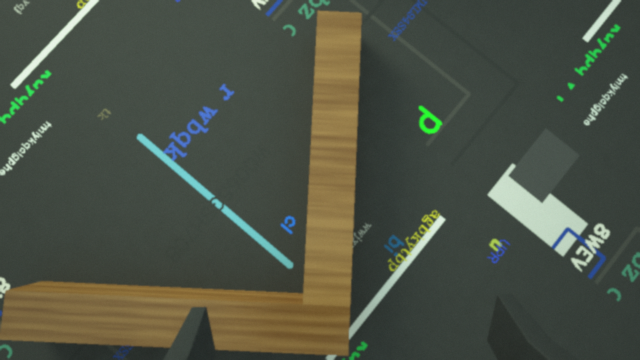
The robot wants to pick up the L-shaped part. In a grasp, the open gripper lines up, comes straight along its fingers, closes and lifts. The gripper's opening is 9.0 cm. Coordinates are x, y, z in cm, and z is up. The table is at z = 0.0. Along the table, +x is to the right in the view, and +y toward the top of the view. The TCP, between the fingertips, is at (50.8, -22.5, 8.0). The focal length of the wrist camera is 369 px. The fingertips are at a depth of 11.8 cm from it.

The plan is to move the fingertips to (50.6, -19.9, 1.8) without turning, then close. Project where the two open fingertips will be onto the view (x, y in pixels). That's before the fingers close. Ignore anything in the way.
(245, 236) and (427, 229)

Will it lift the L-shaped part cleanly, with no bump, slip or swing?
Yes.
